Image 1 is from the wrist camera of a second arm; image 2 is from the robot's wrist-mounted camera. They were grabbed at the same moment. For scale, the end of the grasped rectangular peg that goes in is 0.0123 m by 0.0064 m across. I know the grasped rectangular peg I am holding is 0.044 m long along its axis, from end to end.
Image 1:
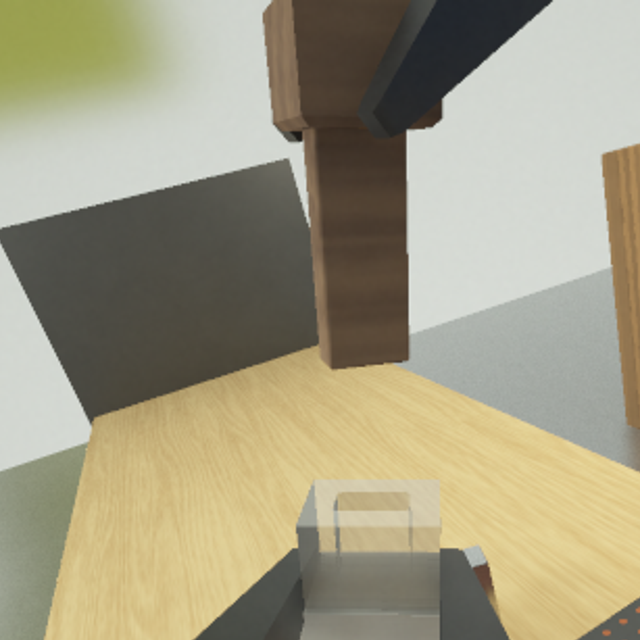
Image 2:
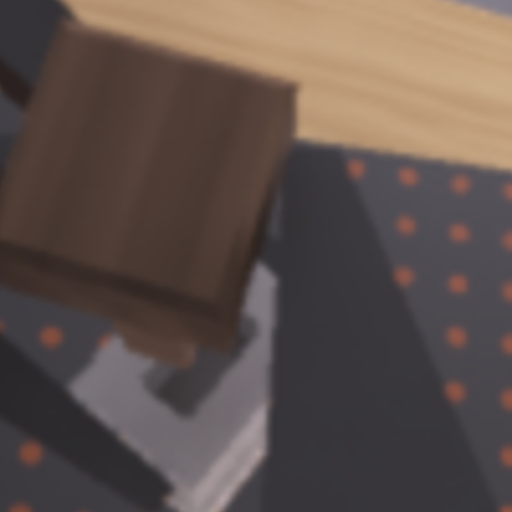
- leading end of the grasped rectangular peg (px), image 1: [365, 360]
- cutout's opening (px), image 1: [372, 501]
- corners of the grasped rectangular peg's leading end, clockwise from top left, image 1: [319, 359], [396, 351], [411, 361], [330, 371]
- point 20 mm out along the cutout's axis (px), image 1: [367, 386]
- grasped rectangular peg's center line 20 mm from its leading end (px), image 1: [358, 213]
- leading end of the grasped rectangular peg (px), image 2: [175, 296]
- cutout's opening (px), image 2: [200, 354]
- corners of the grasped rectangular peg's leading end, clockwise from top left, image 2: [163, 224], [228, 243], [188, 371], [121, 351]
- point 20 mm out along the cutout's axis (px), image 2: [192, 317]
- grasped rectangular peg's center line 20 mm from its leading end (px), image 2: [161, 244]
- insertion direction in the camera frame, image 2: [-0.01, 0.37, 0.93]
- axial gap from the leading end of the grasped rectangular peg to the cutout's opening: 24.5 mm
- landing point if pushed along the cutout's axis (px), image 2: [188, 344]
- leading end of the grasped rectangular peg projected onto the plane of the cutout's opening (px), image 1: [371, 506]

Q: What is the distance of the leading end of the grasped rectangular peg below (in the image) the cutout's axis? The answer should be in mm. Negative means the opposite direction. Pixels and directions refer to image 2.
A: -1.0

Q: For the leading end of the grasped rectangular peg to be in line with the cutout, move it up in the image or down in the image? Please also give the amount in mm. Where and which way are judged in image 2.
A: 1.0 mm down

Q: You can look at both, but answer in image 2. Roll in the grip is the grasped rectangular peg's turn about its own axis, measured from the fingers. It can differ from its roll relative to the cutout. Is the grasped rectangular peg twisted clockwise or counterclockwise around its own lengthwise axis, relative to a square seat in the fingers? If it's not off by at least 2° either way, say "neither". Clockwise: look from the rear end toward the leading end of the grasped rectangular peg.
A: clockwise

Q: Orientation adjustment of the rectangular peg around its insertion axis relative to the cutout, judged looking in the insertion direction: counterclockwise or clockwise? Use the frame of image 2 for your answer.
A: clockwise

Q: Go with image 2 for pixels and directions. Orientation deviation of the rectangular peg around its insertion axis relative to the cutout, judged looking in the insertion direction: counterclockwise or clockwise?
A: counterclockwise

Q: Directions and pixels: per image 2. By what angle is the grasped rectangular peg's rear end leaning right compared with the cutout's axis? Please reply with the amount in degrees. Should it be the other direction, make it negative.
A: 0
